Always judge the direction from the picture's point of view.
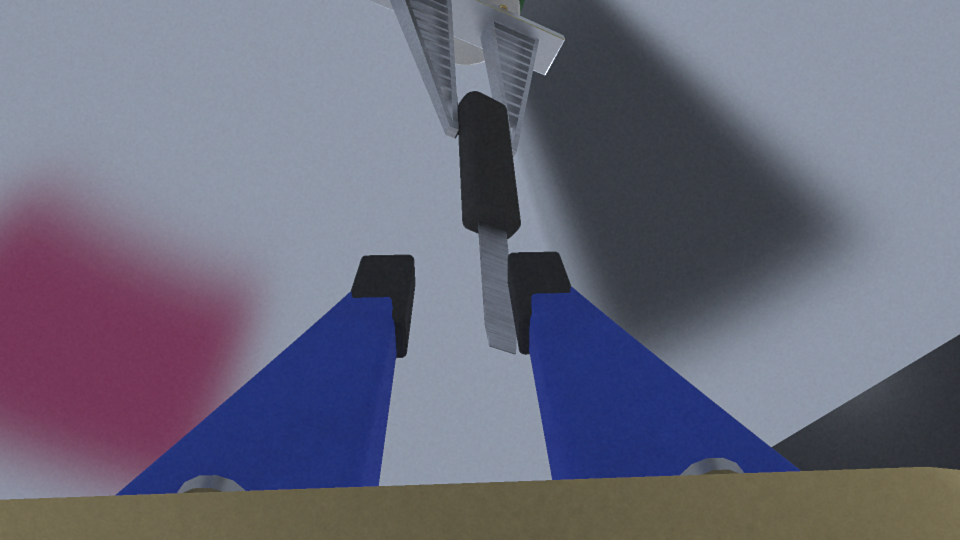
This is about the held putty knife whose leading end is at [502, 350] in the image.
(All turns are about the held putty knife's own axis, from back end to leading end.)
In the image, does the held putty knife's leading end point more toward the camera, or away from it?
toward

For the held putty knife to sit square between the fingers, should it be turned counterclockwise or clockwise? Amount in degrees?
7° counterclockwise

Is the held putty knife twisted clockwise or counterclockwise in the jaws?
clockwise
